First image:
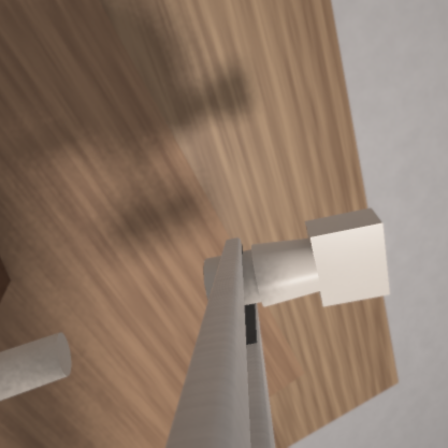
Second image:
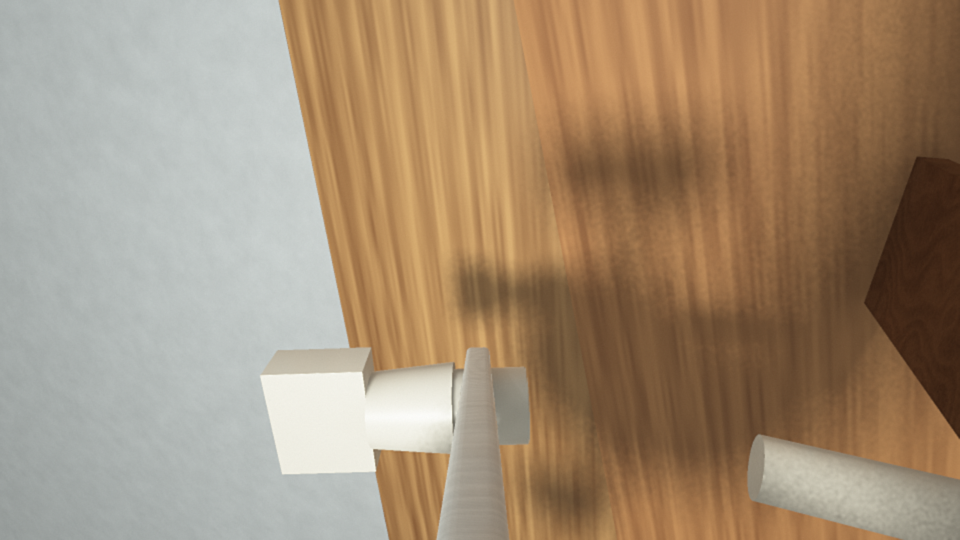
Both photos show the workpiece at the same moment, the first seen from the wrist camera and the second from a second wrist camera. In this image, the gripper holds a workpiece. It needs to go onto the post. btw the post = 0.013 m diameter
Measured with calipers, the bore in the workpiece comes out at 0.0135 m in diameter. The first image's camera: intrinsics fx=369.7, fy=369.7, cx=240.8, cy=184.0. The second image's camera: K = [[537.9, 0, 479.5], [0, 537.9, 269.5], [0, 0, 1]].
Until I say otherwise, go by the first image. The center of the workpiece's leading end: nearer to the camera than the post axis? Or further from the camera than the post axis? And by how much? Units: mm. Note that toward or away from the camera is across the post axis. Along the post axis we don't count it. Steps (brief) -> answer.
The first image: leading end at [210, 284], post at [64, 353]
The second image: leading end at [526, 404], post at [755, 466]
Let g be the gap along the axis, d the offset away from the first image's camera, and s the offset downward in the first image
s ≈ -6.0 mm
In the first image it looks 48.2 mm out along the axis: 0.96 g + 0.26 d + 0.01 s = 48.2
In the second image it looks -1.6 mm across the axis (down is positive): -0.96 d - 0.27 s = -1.6
Solving: g = 49.4 mm, d = 3.4 mm
So: Further, 3.4 mm
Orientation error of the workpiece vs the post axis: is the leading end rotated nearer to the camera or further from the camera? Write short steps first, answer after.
If it were straight, the workpiece would be seen about 96° from end-on
It's seen about 78° from end-on
Its tail end leans 96 - 78 = 18° nearer to the camera, so its leading end points further from the camera
So: Further
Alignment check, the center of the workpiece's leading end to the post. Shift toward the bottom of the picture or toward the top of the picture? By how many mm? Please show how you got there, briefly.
Leading end at [210, 284], post at [64, 353]
Gap along the axis ≈ 49.1 mm
Pushed straight on, it lands at [63, 333]
Its miss has a component of 20.0 px toward the top of the picture
Scale that way ≈ 3.31 px/mm
Offset = 20.0 / 3.31 = 6.0 mm
So: Down, 6.0 mm
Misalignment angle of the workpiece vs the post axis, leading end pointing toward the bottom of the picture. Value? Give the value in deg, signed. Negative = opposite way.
-8
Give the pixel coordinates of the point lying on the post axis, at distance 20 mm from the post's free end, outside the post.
[129, 331]
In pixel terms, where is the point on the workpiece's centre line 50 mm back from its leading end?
[351, 256]
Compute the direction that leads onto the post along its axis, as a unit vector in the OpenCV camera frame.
[-0.94, 0.25, -0.25]
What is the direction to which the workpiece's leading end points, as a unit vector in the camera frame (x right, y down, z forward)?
[-0.97, 0.21, 0.09]
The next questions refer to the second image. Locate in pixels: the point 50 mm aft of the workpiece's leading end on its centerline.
[320, 411]
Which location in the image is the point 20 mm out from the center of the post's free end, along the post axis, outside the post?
[653, 442]
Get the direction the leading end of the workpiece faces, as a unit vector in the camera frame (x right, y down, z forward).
[1.00, -0.03, -0.01]
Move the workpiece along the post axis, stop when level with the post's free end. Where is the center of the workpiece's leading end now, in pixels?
[748, 457]
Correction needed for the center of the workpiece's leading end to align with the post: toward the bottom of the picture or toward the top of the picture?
Down
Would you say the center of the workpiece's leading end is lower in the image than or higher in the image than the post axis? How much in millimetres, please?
Higher, 1.5 mm
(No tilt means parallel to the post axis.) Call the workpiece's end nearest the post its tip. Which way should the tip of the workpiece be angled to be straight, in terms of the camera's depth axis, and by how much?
Toward the camera, 13°
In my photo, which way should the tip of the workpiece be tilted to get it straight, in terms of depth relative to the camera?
Toward the camera
